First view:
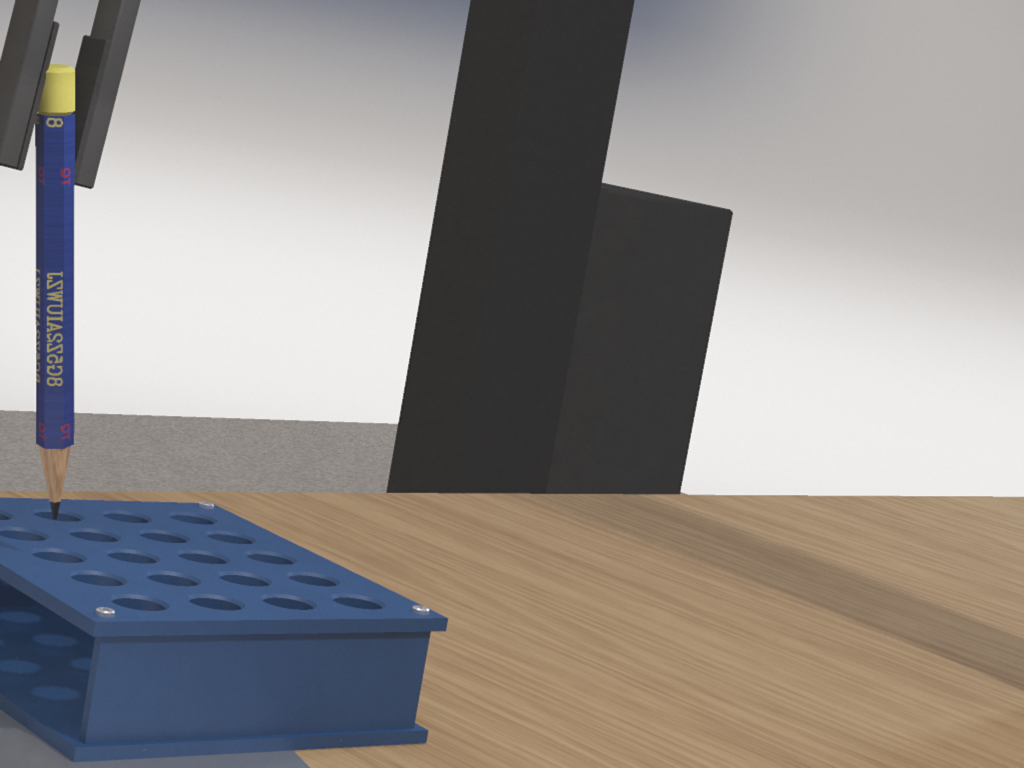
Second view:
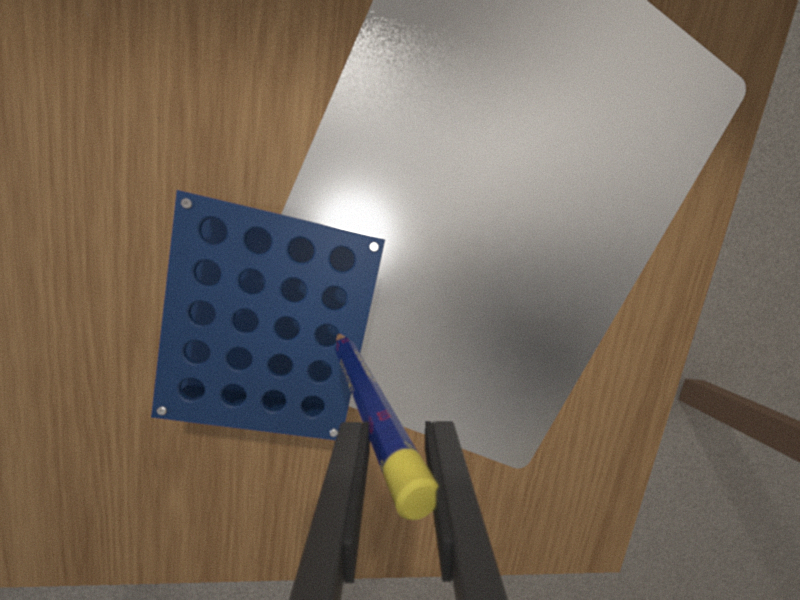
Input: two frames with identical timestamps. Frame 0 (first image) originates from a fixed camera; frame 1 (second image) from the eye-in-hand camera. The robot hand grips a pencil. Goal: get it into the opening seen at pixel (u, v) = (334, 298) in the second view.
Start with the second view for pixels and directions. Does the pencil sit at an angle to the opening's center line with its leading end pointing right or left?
left

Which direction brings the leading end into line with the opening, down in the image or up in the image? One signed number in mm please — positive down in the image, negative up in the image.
-16.9

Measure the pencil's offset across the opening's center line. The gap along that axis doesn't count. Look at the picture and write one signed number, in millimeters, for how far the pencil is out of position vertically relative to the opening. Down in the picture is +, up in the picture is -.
+16.9 mm
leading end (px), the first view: (55, 519)
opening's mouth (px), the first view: (97, 578)
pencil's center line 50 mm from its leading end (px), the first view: (55, 333)
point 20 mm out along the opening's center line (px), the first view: (109, 502)
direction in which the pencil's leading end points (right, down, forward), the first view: [-0.05, 0.96, 0.27]
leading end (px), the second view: (338, 333)
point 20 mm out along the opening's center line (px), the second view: (331, 306)
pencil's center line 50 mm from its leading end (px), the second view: (356, 370)
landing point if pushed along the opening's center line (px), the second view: (339, 327)
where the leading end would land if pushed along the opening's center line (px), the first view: (48, 561)

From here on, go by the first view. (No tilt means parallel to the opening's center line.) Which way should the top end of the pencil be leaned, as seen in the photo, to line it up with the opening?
Right

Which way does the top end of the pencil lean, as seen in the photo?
Left
